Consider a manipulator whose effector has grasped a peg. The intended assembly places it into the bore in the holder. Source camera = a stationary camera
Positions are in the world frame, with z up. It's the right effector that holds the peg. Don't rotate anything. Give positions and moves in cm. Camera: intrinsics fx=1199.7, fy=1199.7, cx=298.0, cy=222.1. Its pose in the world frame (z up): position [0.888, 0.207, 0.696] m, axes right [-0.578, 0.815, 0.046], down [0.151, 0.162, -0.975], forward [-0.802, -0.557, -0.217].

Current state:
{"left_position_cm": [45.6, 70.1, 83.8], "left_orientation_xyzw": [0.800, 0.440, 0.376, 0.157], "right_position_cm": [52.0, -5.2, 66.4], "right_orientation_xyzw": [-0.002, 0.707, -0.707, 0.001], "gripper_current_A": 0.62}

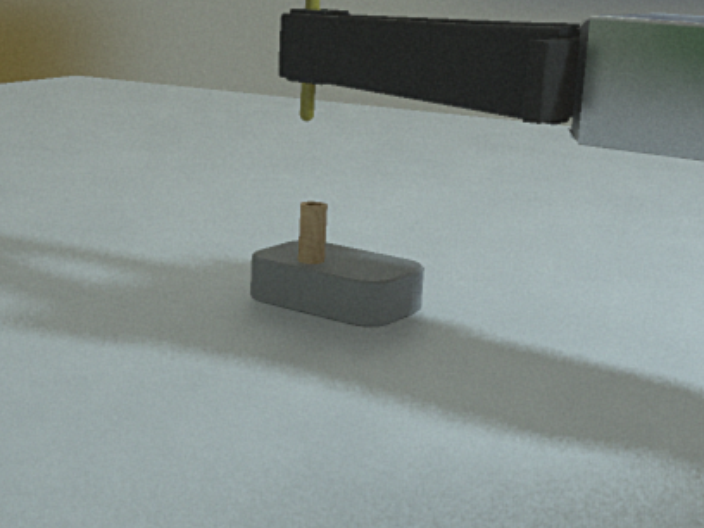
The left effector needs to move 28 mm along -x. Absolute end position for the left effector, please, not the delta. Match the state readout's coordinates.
[42.8, 70.1, 83.8]
